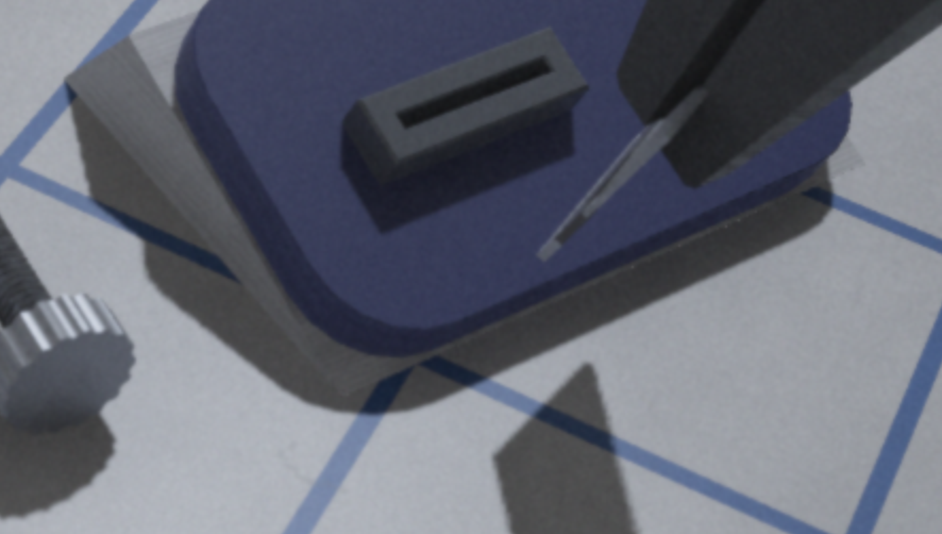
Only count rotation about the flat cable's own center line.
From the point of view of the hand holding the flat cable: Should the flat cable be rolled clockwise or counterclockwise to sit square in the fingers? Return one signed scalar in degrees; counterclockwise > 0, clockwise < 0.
-22
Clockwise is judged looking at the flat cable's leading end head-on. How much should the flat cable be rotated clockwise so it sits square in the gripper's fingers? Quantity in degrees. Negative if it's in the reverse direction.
-22
